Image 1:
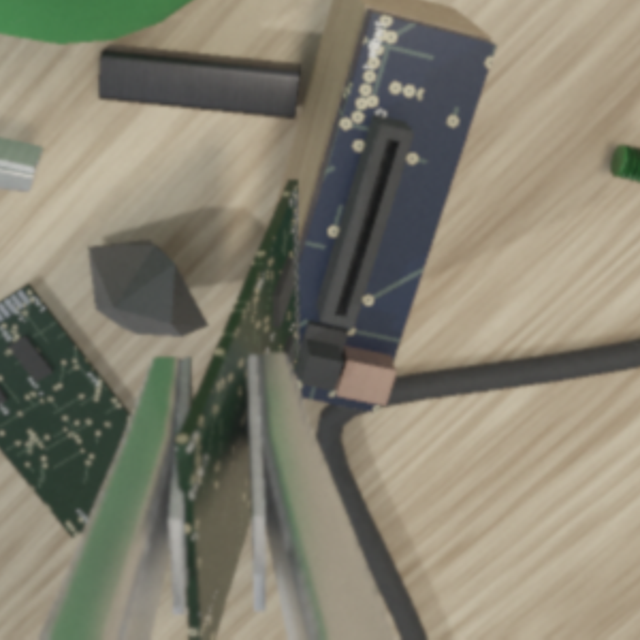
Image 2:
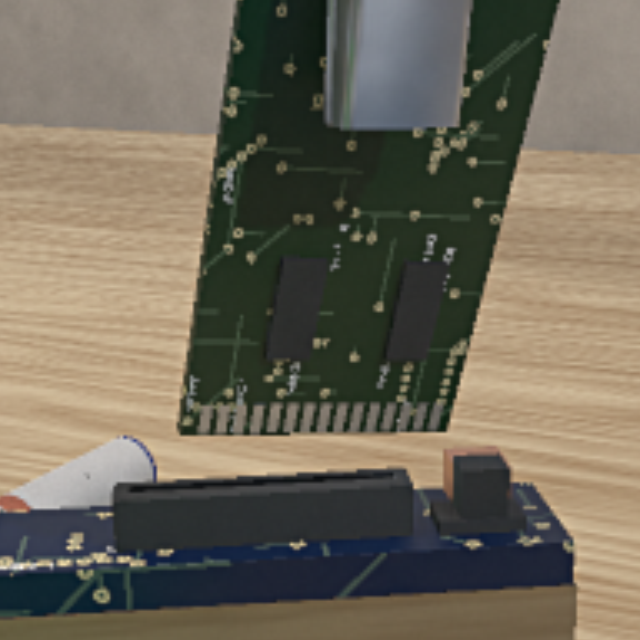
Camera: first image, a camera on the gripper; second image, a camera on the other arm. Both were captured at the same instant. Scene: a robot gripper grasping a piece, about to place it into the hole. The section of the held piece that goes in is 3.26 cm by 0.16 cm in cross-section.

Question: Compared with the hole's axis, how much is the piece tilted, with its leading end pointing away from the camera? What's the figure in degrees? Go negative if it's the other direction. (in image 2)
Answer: 12
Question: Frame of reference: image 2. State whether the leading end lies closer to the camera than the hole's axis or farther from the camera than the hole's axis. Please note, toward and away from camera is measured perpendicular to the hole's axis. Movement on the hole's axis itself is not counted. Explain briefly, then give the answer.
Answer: Image 2: leading end at [315, 431], hole at [261, 482]
Image 1: leading end at [294, 269], hole at [366, 230]
Let g be the gap along the axis, d the offset away from image 2's camera, and s the offset to the right in image 2
s ≈ 6.7 mm
In image 2 it looks 5.5 mm out along the axis: 0.95 g + 0.32 d - 0.01 s = 5.5
In image 1 it looks -13.2 mm across the axis (right is positive): 0.76 d - 0.65 s = -13.2
Solving: g = 9.8 mm, d = -11.6 mm
=> closer
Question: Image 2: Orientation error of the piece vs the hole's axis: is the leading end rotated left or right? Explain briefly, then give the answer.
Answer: Leading end at [315, 431]
30 mm back along its center line: [367, 175]
If it were straight, that would be at [308, 158]
The difference has a component of 56.4 px right
At about 9.61 px/mm, that's 56.4 / 9.61 = 5.9 mm
Its back end leans asin(5.9 / 30) = 11° that way, so its leading end points left
=> left
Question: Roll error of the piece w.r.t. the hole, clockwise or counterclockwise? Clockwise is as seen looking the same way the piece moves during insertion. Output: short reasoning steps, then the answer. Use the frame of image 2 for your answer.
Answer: Across its leading end, its midline runs from [178, 433] to [443, 429]
Matched to the hole, that would run from [173, 414] to [454, 448]
So it's rolled about 15° counterclockwise
=> counterclockwise
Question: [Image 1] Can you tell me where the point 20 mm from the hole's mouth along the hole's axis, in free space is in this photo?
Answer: [386, 278]
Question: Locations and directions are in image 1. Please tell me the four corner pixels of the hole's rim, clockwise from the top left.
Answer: [387, 138], [400, 141], [346, 317], [334, 314]
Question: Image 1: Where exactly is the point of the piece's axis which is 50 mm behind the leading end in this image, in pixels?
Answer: [217, 489]
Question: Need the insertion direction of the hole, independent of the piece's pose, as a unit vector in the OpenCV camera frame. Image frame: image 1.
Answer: [-0.06, -0.28, 0.96]
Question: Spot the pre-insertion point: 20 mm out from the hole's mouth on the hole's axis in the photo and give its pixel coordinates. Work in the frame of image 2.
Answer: [254, 323]
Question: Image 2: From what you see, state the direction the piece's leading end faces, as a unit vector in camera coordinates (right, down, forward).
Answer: [-0.16, 0.82, 0.54]
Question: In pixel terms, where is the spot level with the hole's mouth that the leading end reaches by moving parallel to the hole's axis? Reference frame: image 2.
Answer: [317, 512]
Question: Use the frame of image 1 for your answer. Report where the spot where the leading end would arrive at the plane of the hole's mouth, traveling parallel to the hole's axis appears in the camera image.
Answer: [289, 246]
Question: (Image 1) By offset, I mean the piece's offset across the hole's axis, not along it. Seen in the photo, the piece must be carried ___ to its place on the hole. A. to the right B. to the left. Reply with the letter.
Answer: A
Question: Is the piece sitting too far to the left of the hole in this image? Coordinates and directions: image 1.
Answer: Yes
